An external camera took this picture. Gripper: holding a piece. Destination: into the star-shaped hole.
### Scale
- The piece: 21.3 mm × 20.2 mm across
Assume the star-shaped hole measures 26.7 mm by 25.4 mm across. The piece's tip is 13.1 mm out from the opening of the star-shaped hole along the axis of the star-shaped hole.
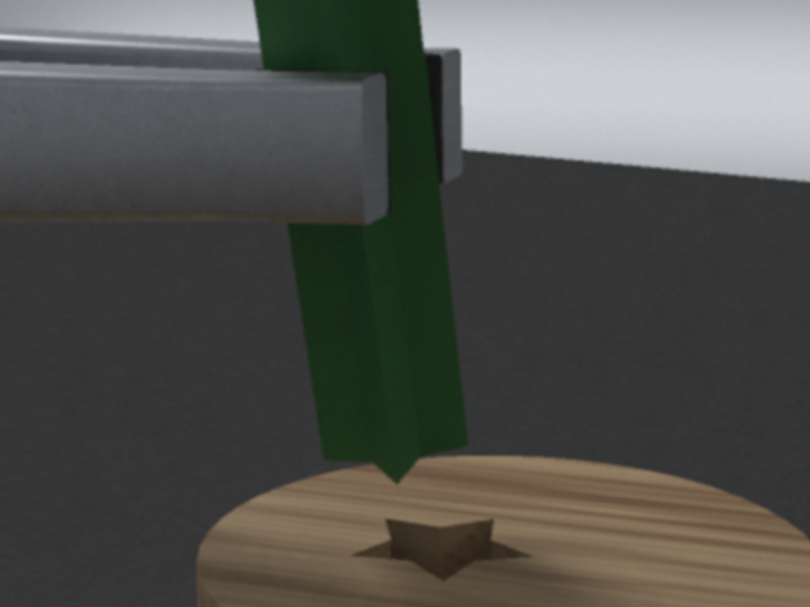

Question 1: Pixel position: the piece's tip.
(396, 443)

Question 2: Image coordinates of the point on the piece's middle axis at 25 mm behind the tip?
(377, 300)

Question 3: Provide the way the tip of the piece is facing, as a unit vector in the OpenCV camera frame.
[0.11, 0.87, 0.48]

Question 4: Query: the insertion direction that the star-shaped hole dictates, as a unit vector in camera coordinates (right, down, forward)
[0.00, 0.98, 0.19]

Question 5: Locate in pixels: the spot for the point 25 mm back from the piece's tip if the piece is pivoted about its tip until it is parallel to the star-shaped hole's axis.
(397, 277)

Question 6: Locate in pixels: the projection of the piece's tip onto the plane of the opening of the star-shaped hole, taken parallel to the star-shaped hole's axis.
(395, 527)

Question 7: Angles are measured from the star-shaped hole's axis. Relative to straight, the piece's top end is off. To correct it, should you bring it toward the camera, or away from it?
away

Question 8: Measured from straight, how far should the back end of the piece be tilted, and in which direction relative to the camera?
18°, away from the camera

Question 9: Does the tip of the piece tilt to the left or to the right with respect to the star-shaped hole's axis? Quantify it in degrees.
6 degrees right

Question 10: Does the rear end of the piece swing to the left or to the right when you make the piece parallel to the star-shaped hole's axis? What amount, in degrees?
6 degrees right

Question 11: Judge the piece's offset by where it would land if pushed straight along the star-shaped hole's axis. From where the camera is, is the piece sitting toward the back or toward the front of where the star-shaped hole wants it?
back

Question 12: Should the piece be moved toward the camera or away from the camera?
toward the camera

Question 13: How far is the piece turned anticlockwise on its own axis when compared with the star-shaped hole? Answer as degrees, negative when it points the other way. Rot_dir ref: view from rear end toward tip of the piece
0
